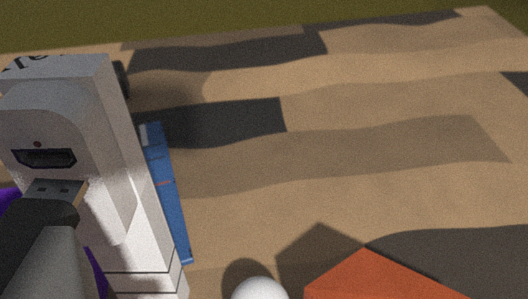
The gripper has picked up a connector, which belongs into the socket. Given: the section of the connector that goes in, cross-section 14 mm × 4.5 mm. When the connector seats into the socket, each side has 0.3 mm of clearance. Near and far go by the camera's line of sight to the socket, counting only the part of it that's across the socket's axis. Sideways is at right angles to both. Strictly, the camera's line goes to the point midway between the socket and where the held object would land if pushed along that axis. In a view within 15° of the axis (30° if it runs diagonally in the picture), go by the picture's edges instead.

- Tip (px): (63, 184)
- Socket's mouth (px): (46, 158)
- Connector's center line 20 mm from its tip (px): (26, 244)
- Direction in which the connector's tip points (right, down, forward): [0.07, -0.68, 0.73]
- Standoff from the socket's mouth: 4 mm
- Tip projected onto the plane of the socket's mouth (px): (68, 174)
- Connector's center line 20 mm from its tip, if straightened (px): (28, 244)

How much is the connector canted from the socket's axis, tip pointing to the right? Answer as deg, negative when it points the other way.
1

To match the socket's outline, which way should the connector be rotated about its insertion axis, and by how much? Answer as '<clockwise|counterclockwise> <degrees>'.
counterclockwise 3

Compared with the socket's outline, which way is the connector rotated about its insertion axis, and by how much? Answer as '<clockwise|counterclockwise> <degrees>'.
clockwise 3

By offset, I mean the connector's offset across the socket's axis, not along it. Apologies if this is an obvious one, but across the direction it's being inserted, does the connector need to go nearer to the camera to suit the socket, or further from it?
nearer

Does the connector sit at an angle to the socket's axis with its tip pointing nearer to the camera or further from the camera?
Nearer

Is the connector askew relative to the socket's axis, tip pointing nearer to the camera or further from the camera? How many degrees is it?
3° nearer
